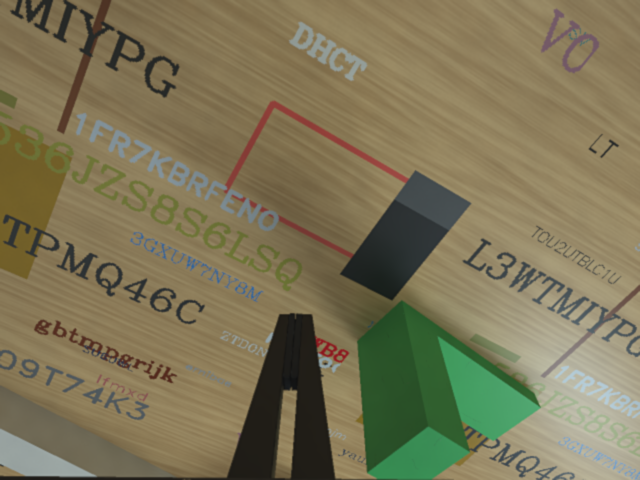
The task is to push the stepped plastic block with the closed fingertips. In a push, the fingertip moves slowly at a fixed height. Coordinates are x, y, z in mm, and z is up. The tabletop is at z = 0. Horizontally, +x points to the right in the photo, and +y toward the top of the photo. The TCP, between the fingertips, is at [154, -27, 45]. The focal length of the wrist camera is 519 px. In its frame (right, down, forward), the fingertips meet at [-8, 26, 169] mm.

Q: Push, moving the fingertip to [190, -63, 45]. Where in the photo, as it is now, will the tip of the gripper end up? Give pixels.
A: [399, 400]

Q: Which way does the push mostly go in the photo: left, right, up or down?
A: right

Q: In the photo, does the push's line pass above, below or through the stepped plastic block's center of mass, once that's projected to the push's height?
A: Through it

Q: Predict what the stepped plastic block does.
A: It slides along with almost no turn.

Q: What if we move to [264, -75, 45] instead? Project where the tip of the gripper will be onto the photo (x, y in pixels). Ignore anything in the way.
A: [599, 425]

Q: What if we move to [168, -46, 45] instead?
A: [338, 364]

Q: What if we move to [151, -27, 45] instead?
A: [288, 319]
